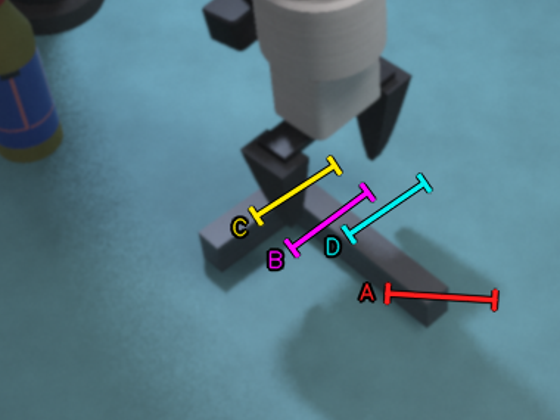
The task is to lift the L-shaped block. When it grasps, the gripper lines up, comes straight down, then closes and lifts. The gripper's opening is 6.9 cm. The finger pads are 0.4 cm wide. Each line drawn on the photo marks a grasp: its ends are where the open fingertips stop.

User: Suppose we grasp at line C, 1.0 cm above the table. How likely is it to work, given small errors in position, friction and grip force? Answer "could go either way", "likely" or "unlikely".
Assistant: unlikely
